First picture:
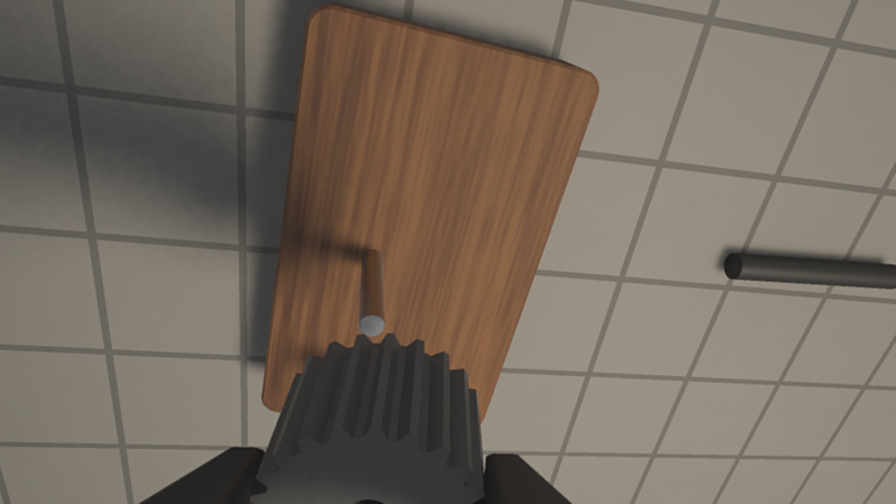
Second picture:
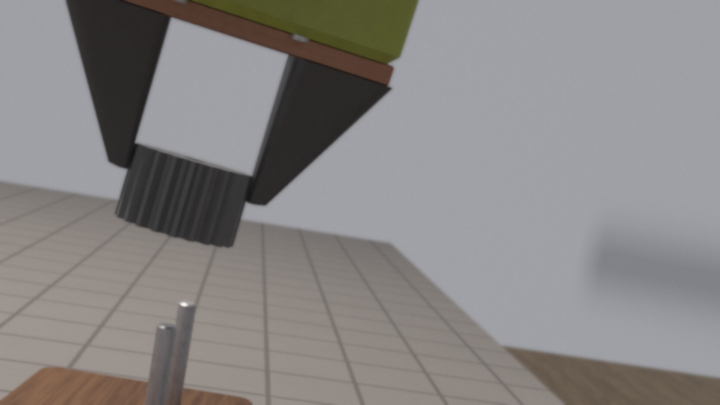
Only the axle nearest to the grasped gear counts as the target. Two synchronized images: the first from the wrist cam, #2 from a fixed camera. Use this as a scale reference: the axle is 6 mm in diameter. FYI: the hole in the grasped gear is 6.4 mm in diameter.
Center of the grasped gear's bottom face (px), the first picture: (384, 410)
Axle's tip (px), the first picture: (371, 327)
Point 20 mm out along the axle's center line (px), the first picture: (371, 385)
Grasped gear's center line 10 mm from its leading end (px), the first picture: (378, 453)
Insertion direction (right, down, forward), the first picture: [-0.12, -0.45, 0.88]
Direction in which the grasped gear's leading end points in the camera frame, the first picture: [0.00, -0.46, 0.89]
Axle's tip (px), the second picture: (167, 325)
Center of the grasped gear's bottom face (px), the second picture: (174, 230)
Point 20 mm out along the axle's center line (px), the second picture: (178, 258)
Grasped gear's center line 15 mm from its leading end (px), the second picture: (188, 180)
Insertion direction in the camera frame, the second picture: [-0.17, 0.98, 0.07]
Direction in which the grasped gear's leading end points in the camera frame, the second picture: [-0.28, 0.96, 0.03]
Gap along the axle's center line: 28 mm
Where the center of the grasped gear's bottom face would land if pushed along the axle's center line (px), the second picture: (159, 324)
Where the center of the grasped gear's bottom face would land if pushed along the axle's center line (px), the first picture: (382, 324)

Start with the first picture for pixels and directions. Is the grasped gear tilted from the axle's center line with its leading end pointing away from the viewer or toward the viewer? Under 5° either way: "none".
none

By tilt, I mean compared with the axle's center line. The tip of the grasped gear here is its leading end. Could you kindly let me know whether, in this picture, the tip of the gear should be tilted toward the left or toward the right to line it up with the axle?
The tip should be tilted toward the left.

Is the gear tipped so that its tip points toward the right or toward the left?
Its tip points toward the right.

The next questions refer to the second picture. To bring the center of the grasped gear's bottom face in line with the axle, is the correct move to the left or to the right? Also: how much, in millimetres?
2 mm right
